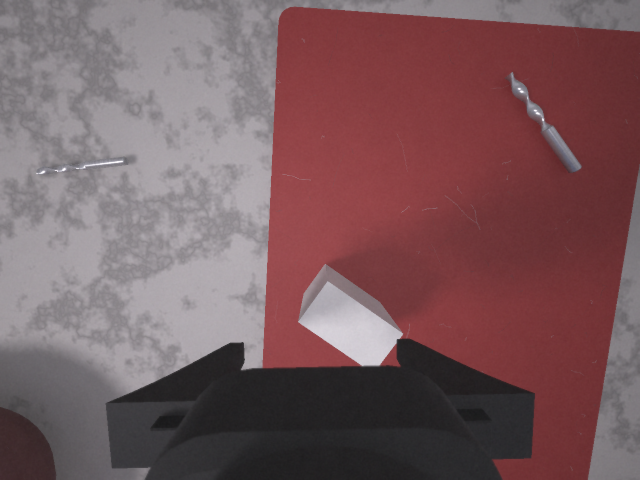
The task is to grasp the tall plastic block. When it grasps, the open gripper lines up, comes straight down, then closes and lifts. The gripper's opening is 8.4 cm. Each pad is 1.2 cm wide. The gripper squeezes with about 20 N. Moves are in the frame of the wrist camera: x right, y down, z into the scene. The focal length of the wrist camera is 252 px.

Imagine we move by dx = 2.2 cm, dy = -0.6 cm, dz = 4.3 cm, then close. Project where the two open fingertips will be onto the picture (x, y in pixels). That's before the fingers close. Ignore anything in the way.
(292, 316) and (408, 314)

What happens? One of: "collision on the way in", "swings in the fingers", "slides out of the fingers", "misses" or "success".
success

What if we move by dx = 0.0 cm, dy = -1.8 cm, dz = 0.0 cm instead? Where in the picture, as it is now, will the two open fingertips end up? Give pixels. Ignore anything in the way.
(244, 319) and (396, 315)

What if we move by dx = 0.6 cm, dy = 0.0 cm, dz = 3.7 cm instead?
(269, 328) and (389, 325)

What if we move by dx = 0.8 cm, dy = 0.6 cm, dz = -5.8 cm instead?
(214, 449) and (473, 442)

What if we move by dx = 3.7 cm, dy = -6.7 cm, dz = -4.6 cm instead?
(306, 225) and (533, 221)
